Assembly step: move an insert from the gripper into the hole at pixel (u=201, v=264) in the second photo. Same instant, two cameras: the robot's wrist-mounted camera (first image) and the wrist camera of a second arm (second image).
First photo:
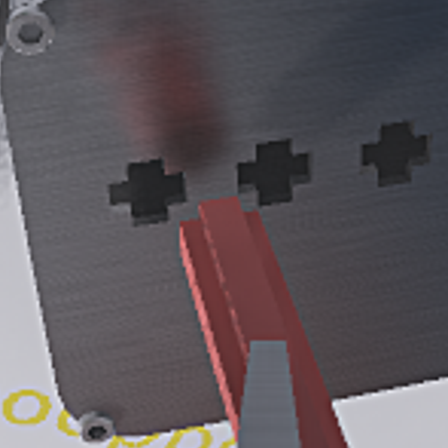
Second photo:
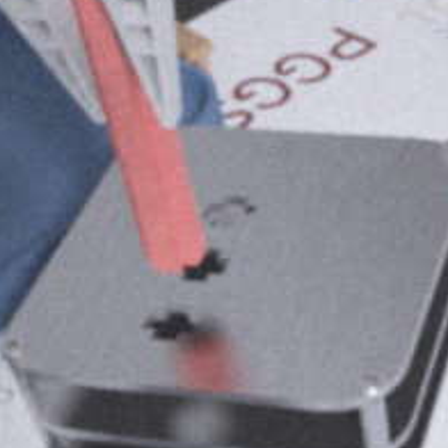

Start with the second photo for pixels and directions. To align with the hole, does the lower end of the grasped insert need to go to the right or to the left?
right
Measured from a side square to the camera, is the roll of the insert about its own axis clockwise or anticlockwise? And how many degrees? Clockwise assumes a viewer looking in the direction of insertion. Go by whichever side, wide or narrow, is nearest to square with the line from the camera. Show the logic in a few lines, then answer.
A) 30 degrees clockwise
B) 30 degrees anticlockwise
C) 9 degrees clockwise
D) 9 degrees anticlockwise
Across its tip, its midline runs from (151, 252) to (202, 257)
Square to the camera, that would run from (149, 261) to (203, 248)
So it's rolled about 30° clockwise
Answer: A
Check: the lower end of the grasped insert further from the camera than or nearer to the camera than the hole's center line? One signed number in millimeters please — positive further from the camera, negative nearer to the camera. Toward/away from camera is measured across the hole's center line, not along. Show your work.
The second photo: tip at (176, 254), hole at (201, 264)
The first photo: tip at (219, 231), hole at (274, 173)
Let g be the gap along the axis, d the offset away from the second photo's camera, and s the offset to the right in the second photo
s ≈ -4.7 mm
In the second photo it looks 3.1 mm out along the axis: 0.81 g + 0.59 d + 0.01 s = 3.1
In the first photo it looks -10.7 mm across the axis (right is positive): 0.98 d + 0.19 s = -10.7
Solving: g = 11.2 mm, d = -10.0 mm
Answer: -10.0
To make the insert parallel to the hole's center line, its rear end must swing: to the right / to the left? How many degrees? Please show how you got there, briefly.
Tip at (176, 254)
30 mm back along its center line: (142, 128)
If it were straight, that would be at (142, 128)
The difference has a component of 0.5 px to the right
At about 5.2 px/mm, that's 0.5 / 5.2 = 0.1 mm
Its rear end leans asin(0.1 / 30) = 0° that way
Answer: 0 degrees
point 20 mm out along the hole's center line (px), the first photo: (308, 252)
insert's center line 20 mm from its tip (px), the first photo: (249, 322)
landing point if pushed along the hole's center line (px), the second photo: (188, 296)
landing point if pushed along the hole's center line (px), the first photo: (204, 187)
